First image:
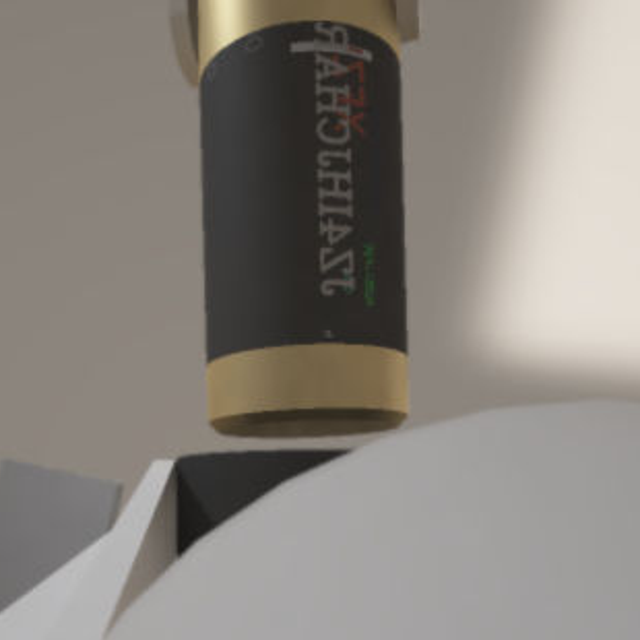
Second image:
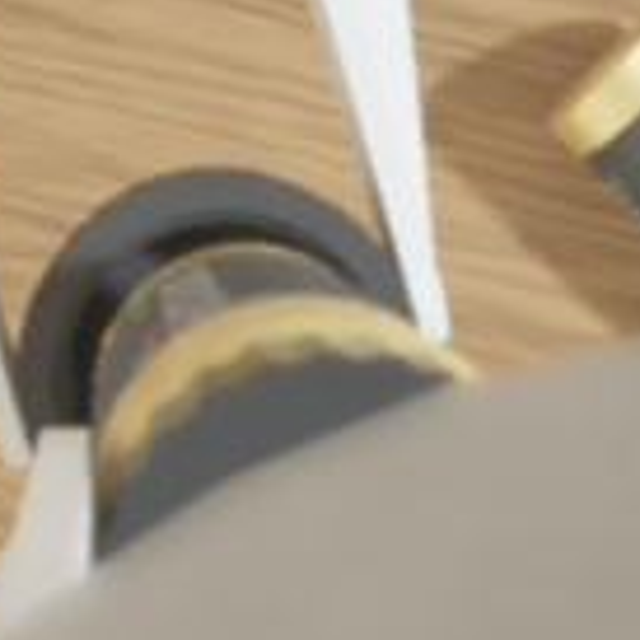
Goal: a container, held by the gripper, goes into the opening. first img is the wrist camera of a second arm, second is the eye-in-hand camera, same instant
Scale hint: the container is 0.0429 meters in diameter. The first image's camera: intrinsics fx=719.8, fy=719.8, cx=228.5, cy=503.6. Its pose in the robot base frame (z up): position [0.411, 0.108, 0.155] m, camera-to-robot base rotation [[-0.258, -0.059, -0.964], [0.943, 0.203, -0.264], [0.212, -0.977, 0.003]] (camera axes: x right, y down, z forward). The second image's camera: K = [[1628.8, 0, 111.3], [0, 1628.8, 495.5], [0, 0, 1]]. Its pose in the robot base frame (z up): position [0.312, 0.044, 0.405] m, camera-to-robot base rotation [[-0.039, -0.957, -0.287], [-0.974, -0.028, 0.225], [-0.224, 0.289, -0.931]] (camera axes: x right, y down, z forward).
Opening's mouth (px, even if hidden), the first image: x=320, y=458
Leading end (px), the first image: x=307, y=430
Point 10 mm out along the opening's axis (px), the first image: x=320, y=411
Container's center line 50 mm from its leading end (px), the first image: x=301, y=199
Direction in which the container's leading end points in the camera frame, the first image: [0.03, 1.00, 0.00]
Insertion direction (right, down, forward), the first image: [0.00, 1.00, 0.01]
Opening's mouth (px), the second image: x=219, y=380
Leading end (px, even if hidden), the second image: x=241, y=391
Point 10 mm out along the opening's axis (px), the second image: x=222, y=391
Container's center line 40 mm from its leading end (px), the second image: x=267, y=443
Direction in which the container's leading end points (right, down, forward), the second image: [0.00, -0.22, 0.98]
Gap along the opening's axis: 6.2 mm
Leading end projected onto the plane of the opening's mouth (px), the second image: x=239, y=384
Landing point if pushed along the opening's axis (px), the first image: x=307, y=458

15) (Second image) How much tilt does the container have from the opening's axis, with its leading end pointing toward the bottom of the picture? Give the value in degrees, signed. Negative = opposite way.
+0.1

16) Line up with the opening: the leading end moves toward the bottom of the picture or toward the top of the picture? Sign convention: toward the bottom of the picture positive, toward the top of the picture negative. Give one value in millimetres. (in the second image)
-0.6
